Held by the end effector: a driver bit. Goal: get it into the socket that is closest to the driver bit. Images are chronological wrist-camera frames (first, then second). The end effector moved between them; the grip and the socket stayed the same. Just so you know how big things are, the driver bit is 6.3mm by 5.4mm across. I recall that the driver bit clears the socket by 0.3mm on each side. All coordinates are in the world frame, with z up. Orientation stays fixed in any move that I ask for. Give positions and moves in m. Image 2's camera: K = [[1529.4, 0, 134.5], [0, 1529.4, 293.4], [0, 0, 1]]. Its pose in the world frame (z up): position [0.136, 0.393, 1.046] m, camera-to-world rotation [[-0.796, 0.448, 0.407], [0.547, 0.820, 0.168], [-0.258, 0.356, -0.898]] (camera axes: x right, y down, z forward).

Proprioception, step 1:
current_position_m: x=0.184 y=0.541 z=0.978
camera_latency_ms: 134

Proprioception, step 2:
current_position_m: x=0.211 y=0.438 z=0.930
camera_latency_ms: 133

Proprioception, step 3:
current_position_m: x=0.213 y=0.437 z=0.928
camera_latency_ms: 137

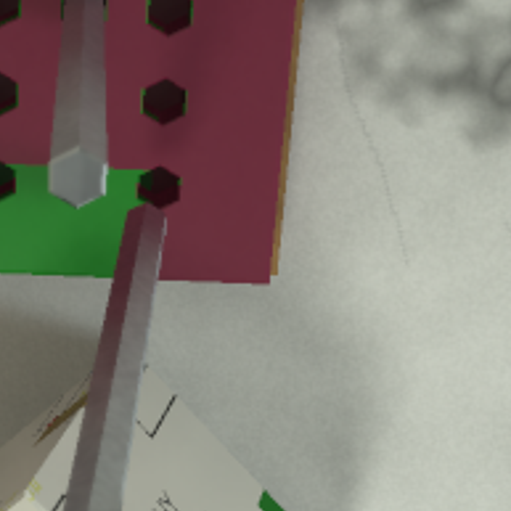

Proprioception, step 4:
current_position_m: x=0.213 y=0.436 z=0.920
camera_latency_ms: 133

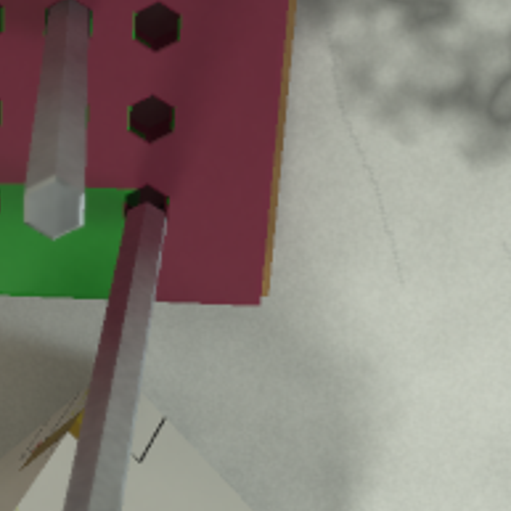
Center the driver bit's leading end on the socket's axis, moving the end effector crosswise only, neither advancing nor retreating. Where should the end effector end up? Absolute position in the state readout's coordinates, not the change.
x=0.213 y=0.436 z=0.920
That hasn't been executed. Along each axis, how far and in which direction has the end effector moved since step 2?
x=0.002 y=-0.002 z=-0.010
